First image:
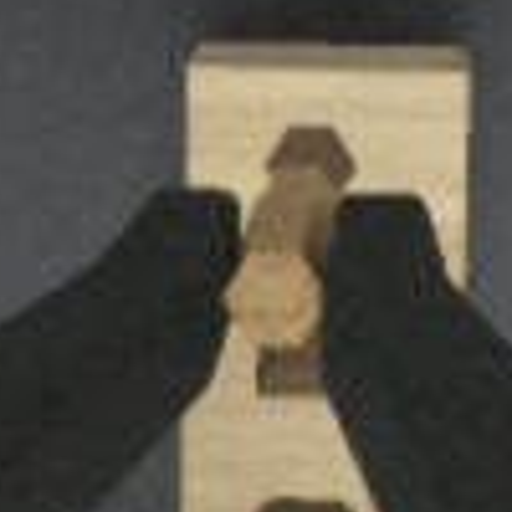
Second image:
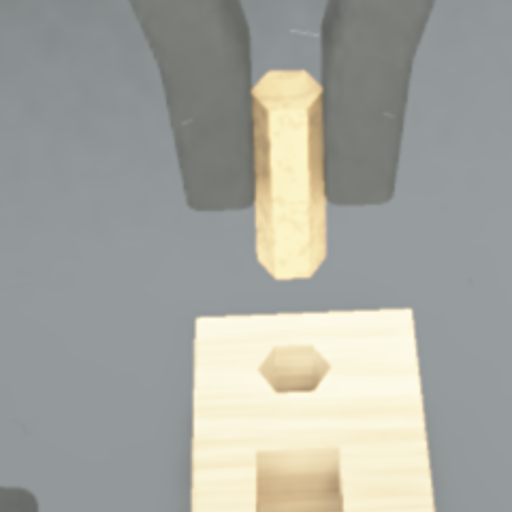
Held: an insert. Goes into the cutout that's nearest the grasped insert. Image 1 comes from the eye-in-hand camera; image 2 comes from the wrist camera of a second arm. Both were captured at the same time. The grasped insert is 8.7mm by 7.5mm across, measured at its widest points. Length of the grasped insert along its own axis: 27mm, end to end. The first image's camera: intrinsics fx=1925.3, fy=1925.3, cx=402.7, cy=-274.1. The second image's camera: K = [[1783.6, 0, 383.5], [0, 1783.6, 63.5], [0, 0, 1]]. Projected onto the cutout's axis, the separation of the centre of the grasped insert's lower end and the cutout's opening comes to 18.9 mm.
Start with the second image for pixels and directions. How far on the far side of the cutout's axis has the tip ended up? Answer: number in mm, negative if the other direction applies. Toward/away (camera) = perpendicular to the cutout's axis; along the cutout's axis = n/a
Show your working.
The second image: tip at (291, 257), cutout at (294, 368)
The first image: tip at (298, 205), cutout at (310, 167)
Let g be the gap along the axis, d the offset away from the second image's camera, and s the offset to the right in the second image
s ≈ 0.1 mm
In the second image it looks 14.0 mm out along the axis: 0.69 g + 0.72 d = 14.0
In the first image it looks 3.8 mm out along the axis: 0.27 g - 0.94 d - 0.21 s = 3.8
Solving: g = 18.9 mm, d = 1.4 mm
=> 1.4
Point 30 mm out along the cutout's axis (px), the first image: (288, 255)
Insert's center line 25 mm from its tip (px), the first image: (276, 291)
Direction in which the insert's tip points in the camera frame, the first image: [0.02, -0.04, 1.00]
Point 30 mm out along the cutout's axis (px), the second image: (289, 198)
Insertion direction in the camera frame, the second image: [-0.01, 0.80, 0.60]
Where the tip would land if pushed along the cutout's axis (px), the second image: (294, 361)
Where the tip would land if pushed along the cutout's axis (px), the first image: (311, 155)
